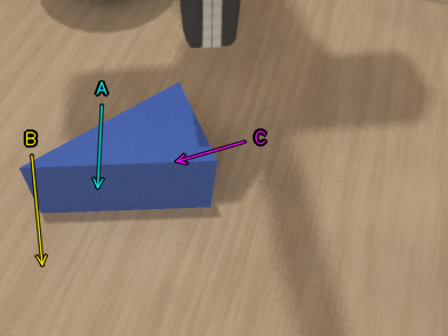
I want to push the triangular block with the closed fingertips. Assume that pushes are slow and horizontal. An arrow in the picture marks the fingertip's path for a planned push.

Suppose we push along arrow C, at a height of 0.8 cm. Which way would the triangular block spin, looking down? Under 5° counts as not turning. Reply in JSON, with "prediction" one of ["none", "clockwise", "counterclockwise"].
{"prediction": "none"}
